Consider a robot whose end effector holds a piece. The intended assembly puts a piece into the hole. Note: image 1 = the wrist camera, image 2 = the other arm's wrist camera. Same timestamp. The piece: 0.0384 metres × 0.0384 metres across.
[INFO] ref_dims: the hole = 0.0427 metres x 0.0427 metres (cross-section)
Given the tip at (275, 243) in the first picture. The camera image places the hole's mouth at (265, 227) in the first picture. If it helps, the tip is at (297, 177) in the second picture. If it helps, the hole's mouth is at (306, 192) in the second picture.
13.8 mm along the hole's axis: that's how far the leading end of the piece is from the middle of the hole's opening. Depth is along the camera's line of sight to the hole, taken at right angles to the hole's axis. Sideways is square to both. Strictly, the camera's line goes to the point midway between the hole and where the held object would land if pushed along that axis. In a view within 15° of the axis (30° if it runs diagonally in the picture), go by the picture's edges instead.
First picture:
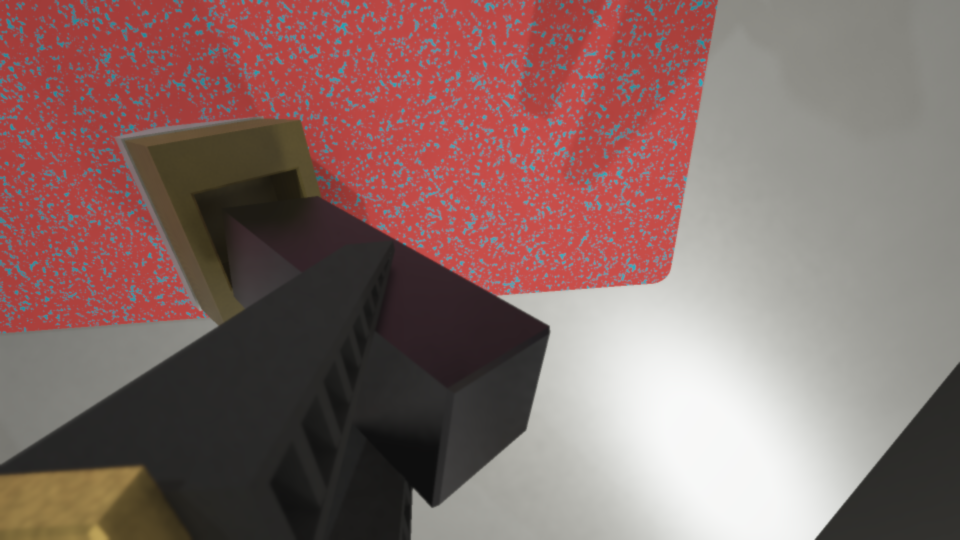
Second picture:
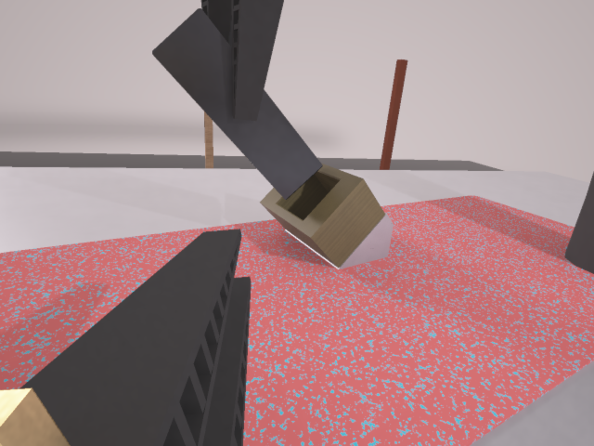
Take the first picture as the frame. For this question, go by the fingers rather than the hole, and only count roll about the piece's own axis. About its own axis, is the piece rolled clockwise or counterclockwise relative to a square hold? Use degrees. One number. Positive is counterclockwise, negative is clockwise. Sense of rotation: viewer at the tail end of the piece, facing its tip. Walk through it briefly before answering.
Across its tip, its midline runs from (229, 252) to (315, 235)
Square in the fingers, that would run from (231, 259) to (314, 230)
So it's rolled about 9° clockwise
Final answer: -9
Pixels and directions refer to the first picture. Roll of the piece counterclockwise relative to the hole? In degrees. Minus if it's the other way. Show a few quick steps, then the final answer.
Across its tip, its midline runs from (229, 252) to (315, 235)
Matched to the hole, that would run from (231, 259) to (314, 230)
So it's rolled about 9° clockwise
Final answer: -9
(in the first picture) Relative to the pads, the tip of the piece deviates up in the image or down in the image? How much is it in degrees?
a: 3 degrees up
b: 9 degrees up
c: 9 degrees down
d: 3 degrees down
b
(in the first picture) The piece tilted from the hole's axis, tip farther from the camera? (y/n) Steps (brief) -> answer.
If it were straight, the piece would be seen about 25° from end-on
It's seen about 32° from end-on
Its tail end leans 32 - 25 = 7° farther from the camera, so its tip points closer to the camera
Final answer: no
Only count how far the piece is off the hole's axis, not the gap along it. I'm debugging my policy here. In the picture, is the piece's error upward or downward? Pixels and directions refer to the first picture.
Downward
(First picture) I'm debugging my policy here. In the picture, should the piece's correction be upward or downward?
Upward
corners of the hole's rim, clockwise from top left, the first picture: (194, 194), (296, 169), (321, 253), (232, 288)
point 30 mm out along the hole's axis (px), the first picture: (295, 241)
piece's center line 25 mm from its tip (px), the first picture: (304, 266)
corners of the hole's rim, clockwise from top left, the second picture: (309, 167), (339, 179), (302, 220), (276, 203)
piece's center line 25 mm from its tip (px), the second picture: (277, 154)
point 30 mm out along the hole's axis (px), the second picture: (286, 166)
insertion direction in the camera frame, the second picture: [0.52, 0.58, 0.62]
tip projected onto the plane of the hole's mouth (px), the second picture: (306, 188)
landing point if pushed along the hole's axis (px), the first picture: (262, 237)
